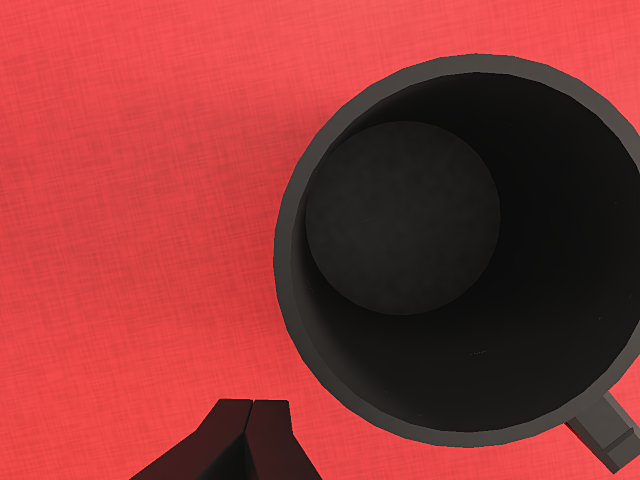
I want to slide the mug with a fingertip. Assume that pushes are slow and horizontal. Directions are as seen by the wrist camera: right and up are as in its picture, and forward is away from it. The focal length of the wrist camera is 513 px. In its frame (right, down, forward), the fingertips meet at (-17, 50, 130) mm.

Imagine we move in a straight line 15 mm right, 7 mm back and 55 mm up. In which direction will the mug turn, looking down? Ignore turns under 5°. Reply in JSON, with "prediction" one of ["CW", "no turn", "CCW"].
{"prediction": "CW"}

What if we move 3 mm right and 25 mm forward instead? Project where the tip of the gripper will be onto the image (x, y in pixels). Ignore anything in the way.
(272, 406)

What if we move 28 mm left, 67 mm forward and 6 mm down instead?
(204, 386)
